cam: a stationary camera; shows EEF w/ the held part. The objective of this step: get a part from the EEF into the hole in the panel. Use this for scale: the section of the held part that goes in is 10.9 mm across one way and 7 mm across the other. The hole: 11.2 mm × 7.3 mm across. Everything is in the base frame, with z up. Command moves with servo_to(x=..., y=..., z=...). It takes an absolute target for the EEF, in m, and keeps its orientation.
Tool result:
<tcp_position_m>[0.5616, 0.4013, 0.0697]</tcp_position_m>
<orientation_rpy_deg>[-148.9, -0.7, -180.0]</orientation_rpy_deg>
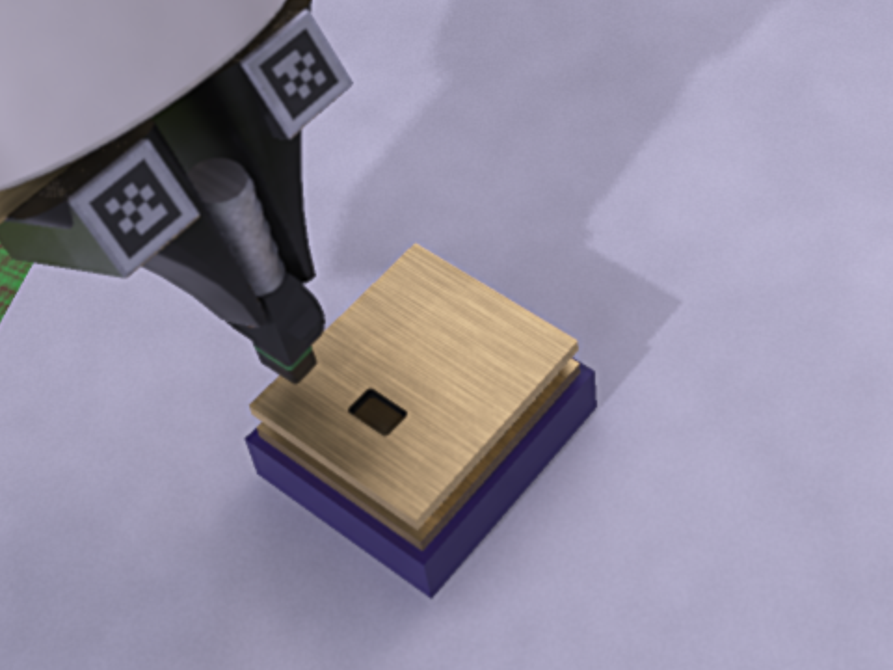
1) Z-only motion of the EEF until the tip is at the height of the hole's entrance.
servo_to(x=0.5616, y=0.4013, z=0.0625)

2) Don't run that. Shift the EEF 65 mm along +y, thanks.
servo_to(x=0.5616, y=0.4663, z=0.0697)
